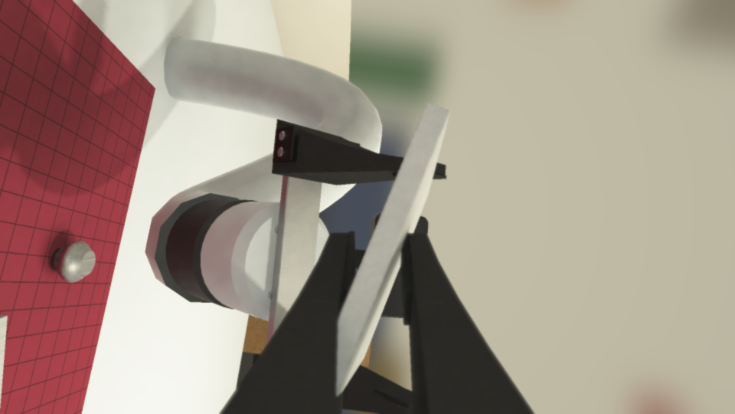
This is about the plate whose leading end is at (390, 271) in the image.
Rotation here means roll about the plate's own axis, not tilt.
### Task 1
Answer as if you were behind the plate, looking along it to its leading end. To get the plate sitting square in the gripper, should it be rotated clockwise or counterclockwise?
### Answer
Counterclockwise
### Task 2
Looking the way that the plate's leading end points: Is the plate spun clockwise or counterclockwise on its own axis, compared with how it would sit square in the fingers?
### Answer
Clockwise
